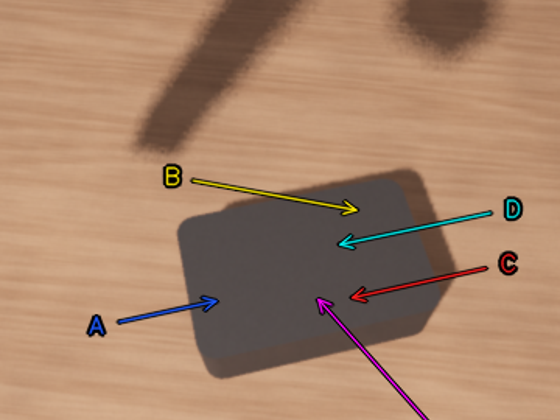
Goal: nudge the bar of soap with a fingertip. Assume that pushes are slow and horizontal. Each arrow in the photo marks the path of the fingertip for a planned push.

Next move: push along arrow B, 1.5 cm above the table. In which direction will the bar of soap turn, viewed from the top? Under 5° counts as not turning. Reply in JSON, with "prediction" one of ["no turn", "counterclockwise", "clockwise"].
{"prediction": "clockwise"}
